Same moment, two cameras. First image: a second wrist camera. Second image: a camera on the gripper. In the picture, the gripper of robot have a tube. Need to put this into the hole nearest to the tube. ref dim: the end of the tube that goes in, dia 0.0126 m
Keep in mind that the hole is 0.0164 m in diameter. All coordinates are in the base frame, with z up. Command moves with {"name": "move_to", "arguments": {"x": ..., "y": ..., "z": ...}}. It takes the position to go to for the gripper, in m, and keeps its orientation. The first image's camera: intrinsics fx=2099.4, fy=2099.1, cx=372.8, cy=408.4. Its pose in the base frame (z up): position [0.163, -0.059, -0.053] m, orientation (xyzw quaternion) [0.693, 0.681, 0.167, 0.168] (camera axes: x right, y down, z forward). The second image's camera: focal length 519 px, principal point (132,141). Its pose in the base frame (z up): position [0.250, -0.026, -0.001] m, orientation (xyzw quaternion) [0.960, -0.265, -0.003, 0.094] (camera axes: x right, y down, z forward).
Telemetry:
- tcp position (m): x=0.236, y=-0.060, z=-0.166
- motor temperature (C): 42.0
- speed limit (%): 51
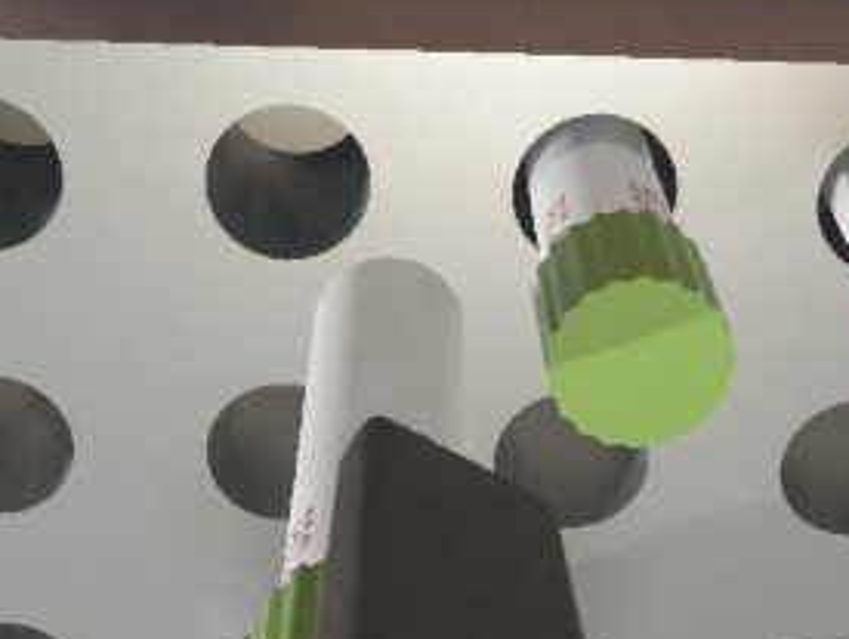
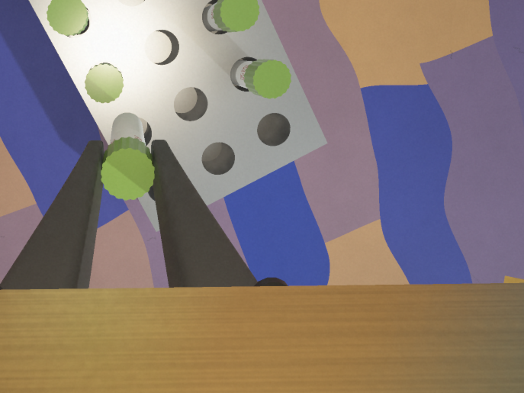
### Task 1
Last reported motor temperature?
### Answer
42.0 C
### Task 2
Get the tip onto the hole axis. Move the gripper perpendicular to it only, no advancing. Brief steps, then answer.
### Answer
Now at x=0.236, y=-0.060, z=-0.166
Move by x=0.000, y=-0.010, z=0.000
x: 0.236 + 0.000 = 0.236
y: -0.060 - 0.010 = -0.070
z: -0.166 + 0.000 = -0.166
=> {"name": "move_to", "arguments": {"x": 0.236, "y": -0.070, "z": -0.166}}
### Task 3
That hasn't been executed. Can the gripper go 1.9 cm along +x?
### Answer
{"name": "move_to", "arguments": {"x": 0.255, "y": -0.060, "z": -0.166}}
